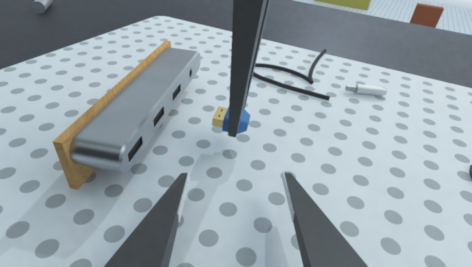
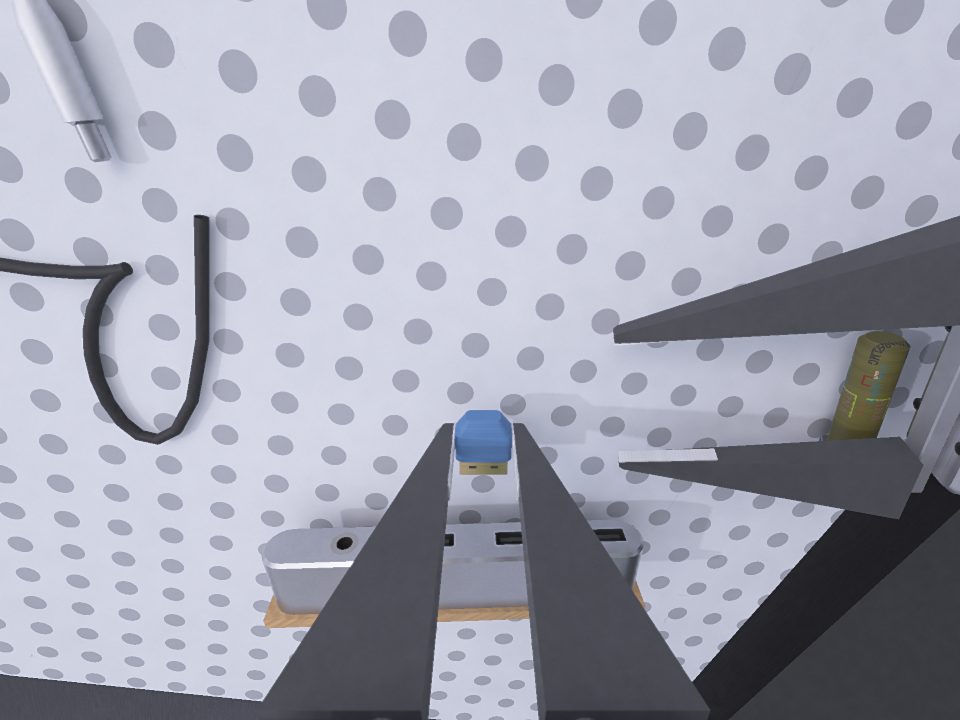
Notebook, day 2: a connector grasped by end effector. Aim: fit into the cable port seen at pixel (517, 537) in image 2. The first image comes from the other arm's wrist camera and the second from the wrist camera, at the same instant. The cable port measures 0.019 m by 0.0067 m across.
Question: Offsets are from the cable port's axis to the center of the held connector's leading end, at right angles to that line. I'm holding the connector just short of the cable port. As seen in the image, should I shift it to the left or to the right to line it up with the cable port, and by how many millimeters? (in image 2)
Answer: To the right, 14.7 mm

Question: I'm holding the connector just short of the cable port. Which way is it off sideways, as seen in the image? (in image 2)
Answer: Left.

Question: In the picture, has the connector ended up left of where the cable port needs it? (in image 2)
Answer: Yes

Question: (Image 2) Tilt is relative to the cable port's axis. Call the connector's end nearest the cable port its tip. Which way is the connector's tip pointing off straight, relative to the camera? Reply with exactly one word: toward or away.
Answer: toward

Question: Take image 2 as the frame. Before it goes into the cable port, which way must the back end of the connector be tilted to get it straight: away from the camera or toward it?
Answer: The back end must be tilted 3.5° toward the camera.
